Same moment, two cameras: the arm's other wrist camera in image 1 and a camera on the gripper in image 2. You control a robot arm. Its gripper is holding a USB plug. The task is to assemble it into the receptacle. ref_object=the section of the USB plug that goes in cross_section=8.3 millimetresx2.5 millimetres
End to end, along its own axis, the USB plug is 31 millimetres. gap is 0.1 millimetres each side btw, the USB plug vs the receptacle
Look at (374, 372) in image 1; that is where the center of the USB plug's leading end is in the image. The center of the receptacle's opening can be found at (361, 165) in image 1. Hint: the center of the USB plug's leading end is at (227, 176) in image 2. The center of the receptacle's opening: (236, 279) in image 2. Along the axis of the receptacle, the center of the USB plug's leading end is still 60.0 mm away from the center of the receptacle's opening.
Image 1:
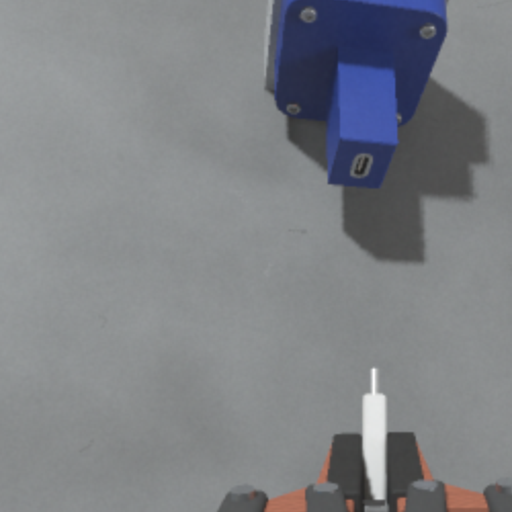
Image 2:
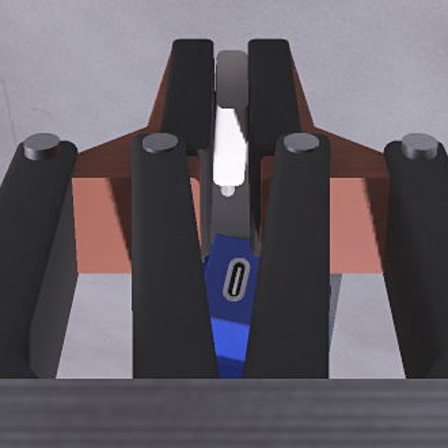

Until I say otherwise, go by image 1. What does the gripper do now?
Twist the USB plug 13 degrees clockwise, as seen from its back end. Shift the USB plug 1 mm left and 7 mm away from the camera. Then slide it straight in.
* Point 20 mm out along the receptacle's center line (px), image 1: (363, 234)
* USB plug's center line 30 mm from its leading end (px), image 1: (374, 498)
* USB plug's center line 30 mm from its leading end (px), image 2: (232, 82)
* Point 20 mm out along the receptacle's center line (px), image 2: (236, 240)
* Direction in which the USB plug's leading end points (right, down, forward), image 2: [-0.03, 0.62, 0.78]
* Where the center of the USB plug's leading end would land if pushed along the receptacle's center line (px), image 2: (230, 307)
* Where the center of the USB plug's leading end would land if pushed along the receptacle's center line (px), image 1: (366, 150)
